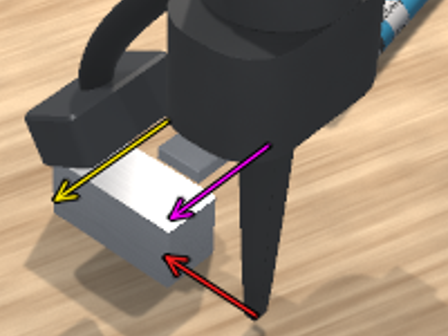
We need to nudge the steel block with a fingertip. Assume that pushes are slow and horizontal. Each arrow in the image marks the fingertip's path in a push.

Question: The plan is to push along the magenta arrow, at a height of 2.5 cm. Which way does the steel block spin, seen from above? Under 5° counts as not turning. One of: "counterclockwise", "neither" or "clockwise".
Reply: clockwise
